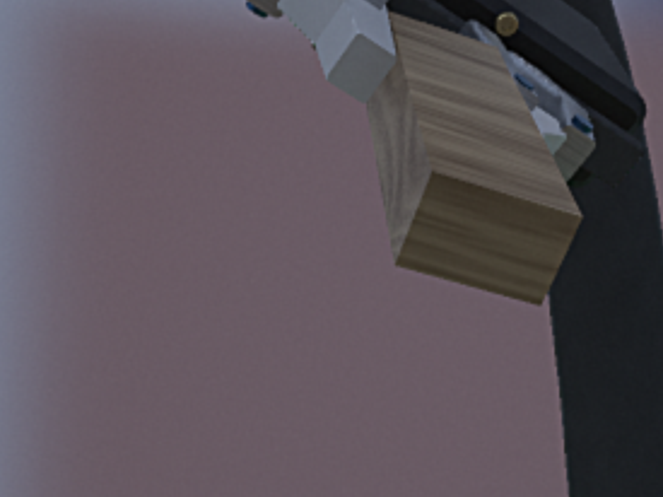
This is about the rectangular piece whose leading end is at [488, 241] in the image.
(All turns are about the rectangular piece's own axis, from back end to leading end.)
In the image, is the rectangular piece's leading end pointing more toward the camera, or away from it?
Toward
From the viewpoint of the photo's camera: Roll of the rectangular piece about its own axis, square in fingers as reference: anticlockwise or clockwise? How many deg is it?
15 deg anticlockwise
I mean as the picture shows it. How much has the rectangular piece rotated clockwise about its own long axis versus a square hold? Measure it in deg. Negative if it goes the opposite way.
-15
